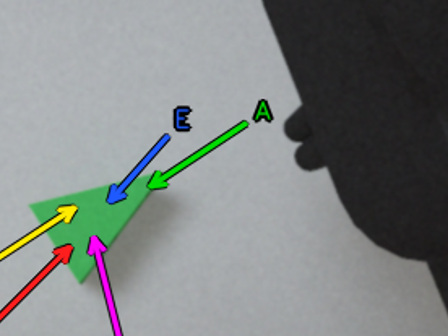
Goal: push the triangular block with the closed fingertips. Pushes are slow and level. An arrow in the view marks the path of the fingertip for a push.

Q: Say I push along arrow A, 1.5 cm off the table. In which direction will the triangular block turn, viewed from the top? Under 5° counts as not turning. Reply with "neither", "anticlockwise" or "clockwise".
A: neither
